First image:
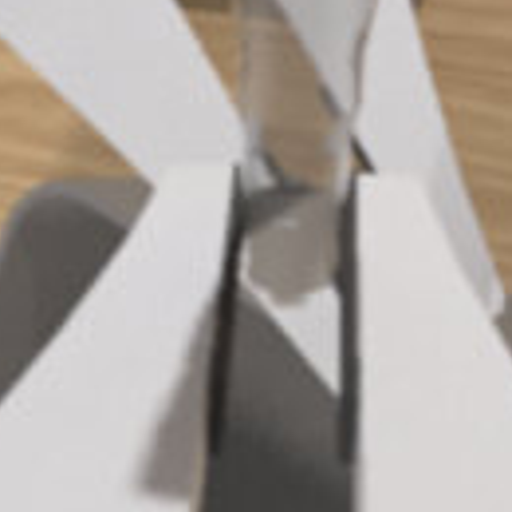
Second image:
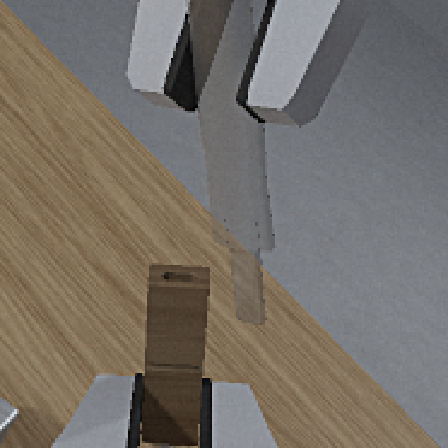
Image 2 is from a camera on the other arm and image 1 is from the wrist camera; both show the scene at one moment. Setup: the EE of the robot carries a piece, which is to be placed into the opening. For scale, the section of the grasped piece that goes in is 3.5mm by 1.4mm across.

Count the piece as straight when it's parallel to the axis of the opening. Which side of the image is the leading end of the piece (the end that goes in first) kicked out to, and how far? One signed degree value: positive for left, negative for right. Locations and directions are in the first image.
8°

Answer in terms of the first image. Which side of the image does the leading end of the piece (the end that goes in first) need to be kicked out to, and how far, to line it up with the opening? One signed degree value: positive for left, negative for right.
-8°

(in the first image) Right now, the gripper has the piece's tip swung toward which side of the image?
Left

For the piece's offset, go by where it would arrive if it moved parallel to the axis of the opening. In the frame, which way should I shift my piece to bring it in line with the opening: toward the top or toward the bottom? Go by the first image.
bottom

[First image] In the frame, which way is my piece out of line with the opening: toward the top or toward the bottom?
top

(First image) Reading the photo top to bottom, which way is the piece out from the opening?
Toward the top

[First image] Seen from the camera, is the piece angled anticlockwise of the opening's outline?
No

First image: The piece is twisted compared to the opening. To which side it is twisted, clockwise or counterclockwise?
Clockwise

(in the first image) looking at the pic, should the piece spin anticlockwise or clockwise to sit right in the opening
anticlockwise

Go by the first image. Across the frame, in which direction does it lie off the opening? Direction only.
left

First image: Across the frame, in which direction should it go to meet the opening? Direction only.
right

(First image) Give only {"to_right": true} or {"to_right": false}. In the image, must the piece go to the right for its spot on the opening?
{"to_right": true}

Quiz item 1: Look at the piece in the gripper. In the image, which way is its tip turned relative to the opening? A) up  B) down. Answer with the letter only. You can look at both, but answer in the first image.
B
